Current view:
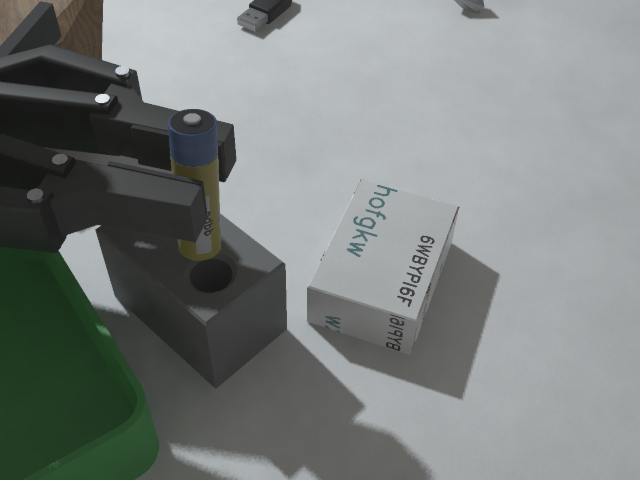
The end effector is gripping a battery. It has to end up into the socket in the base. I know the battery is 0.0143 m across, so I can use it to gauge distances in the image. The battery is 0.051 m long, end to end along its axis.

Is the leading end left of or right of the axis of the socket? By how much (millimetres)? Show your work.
Leading end at [199, 246], socket at [210, 272]
Gap along the axis ≈ 10.9 mm
Pushed straight in, it lands at [202, 267]
Its miss has a component of 7.1 px left
Scale that way ≈ 2.94 px/mm
Offset = 7.1 / 2.94 = 2.4 mm
=> Left, 2.4 mm
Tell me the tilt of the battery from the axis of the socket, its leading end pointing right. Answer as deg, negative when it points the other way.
-4
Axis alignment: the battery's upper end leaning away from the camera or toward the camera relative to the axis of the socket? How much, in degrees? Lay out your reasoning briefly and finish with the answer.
Leading end at [199, 246]
50 mm back along its center line: [192, 121]
If it were straight, that would be at [183, 135]
The difference has a component of 13.9 px away from the camera
At about 2.29 px/mm, that's 13.9 / 2.29 = 6.1 mm
Its upper end leans asin(6.1 / 50) = 7° that way, so its leading end points toward the camera
=> Away, 7°
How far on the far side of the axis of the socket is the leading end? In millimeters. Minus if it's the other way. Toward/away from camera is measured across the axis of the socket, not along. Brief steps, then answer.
Leading end at [199, 246], socket at [210, 272]
Gap along the axis ≈ 10.9 mm
Pushed straight in, it lands at [202, 267]
Its miss has a component of 6.5 px away from the camera
Scale that way ≈ 2.26 px/mm
Offset = 6.5 / 2.26 = 2.9 mm
=> 2.9
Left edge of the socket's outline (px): [189, 275]
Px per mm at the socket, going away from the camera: 2.3
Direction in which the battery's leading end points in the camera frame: [-0.06, 0.74, 0.67]
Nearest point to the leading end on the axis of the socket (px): [207, 252]
